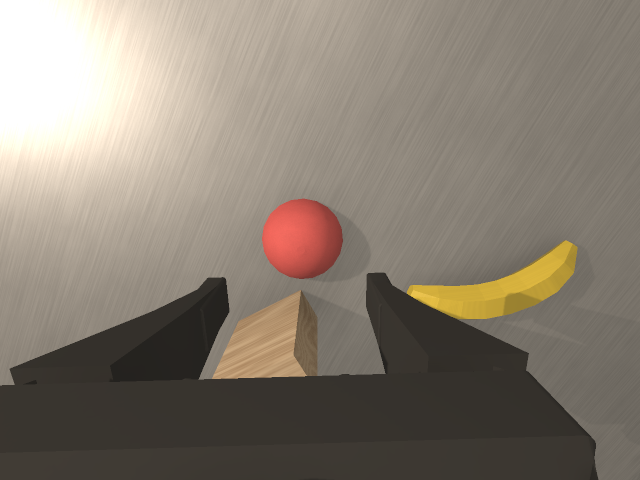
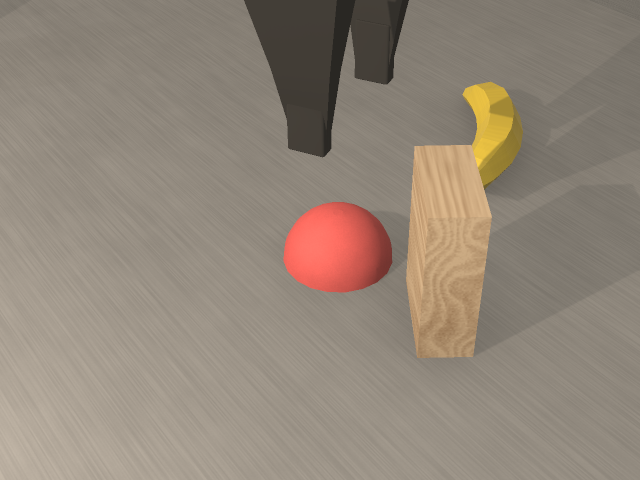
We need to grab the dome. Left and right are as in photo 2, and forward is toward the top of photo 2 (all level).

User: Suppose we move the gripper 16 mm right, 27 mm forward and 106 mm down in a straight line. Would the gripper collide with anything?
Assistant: Yes
